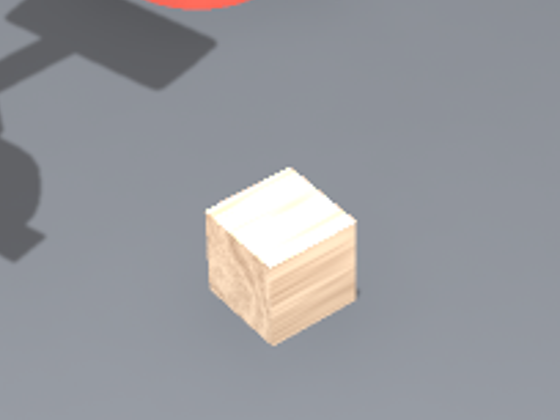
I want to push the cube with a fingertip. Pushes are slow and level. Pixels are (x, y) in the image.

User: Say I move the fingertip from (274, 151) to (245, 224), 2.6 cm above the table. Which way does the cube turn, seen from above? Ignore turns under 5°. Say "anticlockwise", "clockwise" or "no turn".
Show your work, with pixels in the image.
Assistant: In the image, it goes mostly down.
The center of mass is at (281, 255). Projected to the push's height, it's at (280, 237).
The push's line passes left of the center of mass.
Pushing down, left of the center of mass, turns it counterclockwise.
Answer: anticlockwise
